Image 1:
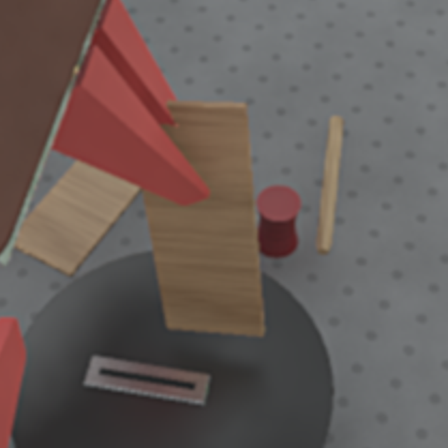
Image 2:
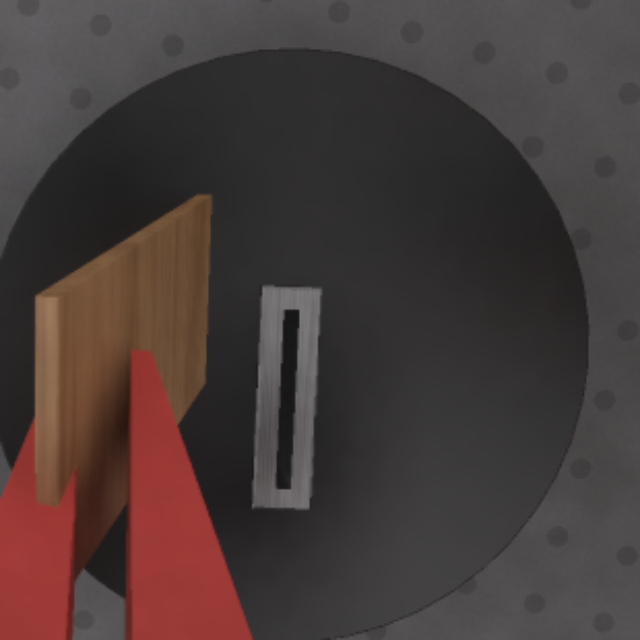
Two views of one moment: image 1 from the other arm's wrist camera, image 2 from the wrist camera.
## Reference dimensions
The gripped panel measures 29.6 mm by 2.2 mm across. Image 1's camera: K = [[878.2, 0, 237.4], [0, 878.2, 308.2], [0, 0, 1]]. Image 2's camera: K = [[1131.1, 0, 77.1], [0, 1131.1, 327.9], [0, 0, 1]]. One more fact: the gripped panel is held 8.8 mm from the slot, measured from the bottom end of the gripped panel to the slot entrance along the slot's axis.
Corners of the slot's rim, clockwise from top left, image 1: [100, 367], [196, 382], [194, 390], [98, 374]
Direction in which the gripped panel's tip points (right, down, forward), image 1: [0.07, 0.72, 0.69]
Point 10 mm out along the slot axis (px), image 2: [297, 411]
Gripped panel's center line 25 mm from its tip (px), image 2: [167, 326]
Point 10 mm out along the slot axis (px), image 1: [144, 363]

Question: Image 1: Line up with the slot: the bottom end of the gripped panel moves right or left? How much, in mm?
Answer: 22 mm left
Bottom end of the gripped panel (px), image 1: [215, 330]

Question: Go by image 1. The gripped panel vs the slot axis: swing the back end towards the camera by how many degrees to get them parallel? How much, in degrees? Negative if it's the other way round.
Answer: +16

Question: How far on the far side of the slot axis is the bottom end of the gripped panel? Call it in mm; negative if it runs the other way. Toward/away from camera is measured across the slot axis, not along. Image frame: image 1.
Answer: +9

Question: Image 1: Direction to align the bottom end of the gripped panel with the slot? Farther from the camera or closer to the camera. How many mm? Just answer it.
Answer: 9 mm closer
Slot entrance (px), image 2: [287, 400]
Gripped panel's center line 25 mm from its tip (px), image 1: [207, 268]
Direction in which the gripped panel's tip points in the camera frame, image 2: [0.28, -0.23, 0.93]
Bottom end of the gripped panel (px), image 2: [201, 290]
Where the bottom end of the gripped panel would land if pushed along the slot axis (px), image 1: [216, 343]
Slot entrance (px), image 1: [147, 378]
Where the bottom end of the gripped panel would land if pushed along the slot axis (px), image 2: [197, 285]
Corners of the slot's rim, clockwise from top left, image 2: [283, 309], [299, 309], [290, 489], [275, 488]

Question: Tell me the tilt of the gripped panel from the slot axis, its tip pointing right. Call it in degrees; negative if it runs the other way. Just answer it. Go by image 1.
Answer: +2

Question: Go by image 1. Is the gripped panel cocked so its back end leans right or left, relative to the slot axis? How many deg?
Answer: 2 deg left
